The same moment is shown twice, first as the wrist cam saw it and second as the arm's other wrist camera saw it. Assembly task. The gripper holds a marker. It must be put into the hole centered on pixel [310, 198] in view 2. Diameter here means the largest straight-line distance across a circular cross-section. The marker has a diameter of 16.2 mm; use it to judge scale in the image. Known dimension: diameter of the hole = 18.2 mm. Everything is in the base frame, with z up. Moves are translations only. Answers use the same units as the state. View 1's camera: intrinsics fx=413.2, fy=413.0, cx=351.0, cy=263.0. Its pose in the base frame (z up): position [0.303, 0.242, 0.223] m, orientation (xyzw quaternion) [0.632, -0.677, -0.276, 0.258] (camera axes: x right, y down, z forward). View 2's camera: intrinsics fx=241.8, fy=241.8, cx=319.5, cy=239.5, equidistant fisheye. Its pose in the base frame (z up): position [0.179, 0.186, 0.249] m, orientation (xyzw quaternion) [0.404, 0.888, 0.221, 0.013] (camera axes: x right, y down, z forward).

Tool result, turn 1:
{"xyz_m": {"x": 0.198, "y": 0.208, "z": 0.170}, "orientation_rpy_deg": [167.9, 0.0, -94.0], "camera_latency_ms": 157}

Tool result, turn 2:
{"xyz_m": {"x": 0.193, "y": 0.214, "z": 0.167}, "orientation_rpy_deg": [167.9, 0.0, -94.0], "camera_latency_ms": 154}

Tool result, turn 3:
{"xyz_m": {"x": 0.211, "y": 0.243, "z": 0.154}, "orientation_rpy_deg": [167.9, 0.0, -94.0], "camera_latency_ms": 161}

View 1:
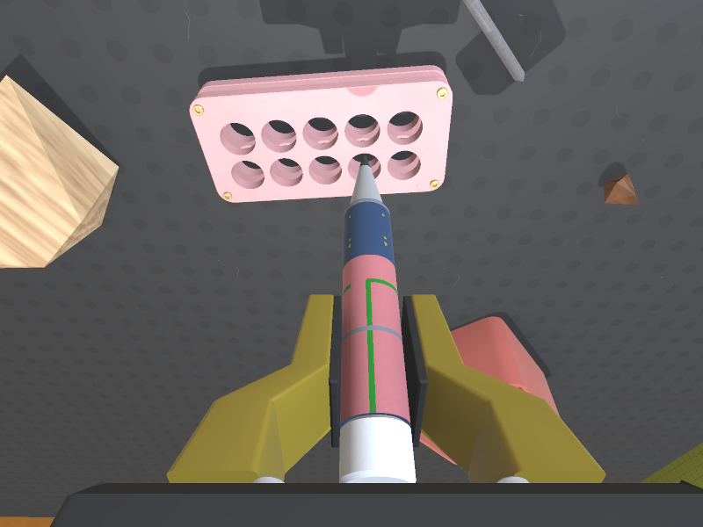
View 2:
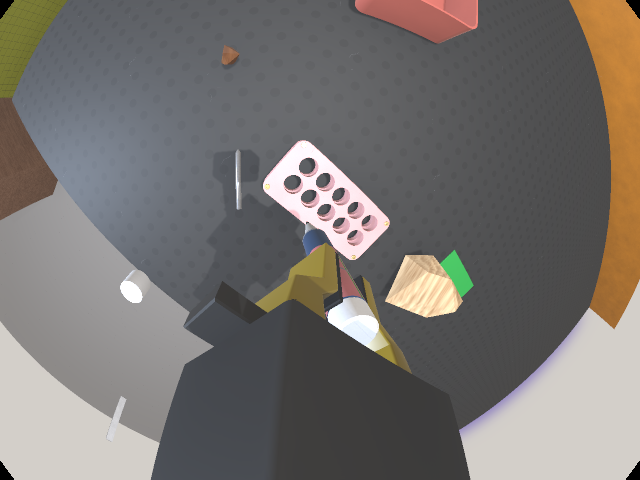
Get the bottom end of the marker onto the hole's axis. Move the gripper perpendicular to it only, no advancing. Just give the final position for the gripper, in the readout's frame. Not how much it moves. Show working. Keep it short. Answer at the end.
Now at {"x": 0.211, "y": 0.243, "z": 0.154}
Move by {"x": -0.011, "y": 0.001, "z": 0.000}
x: 0.211 - 0.011 = 0.200
y: 0.243 + 0.001 = 0.244
z: 0.154 + 0.000 = 0.154
Answer: {"x": 0.200, "y": 0.244, "z": 0.154}
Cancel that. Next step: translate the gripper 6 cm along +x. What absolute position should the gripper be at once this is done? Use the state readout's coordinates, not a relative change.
{"x": 0.271, "y": 0.243, "z": 0.154}
